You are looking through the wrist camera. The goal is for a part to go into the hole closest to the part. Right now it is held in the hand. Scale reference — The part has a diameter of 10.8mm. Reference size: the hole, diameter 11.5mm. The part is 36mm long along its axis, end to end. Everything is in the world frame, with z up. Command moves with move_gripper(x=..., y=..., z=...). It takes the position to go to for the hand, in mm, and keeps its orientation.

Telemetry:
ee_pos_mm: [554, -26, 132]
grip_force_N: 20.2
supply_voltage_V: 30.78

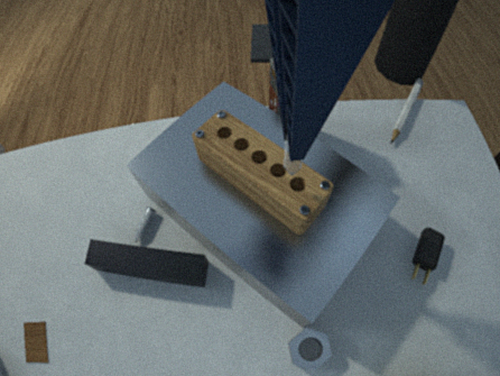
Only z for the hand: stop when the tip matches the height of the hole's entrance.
move_gripper(x=554, y=-26, z=119)
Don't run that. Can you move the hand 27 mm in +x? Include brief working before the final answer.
Now at [554, -26, 132]
Move by [27, 0, 0]
x: 554 + 27 = 581
y: -26 + 0 = -26
z: 132 + 0 = 132
Answer: move_gripper(x=581, y=-26, z=132)
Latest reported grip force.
20.2 N
